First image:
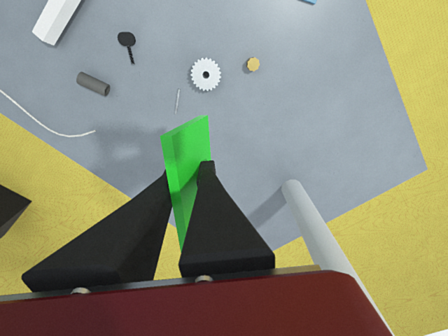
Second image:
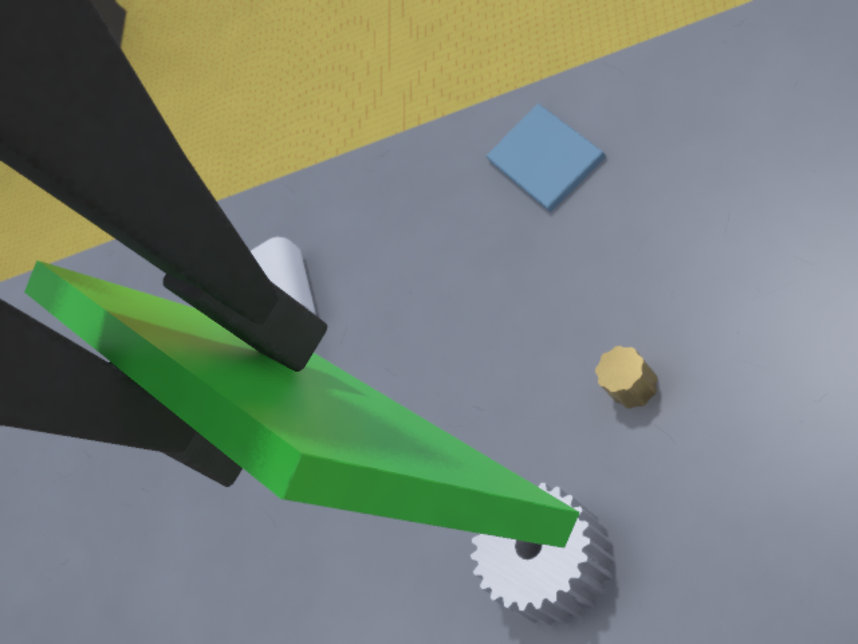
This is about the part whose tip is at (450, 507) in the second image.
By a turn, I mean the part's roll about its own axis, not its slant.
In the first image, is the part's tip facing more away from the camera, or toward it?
Away
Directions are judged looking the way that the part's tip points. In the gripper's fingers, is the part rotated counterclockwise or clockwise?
Clockwise
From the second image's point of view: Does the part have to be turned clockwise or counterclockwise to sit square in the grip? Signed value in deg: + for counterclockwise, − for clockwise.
-14.8
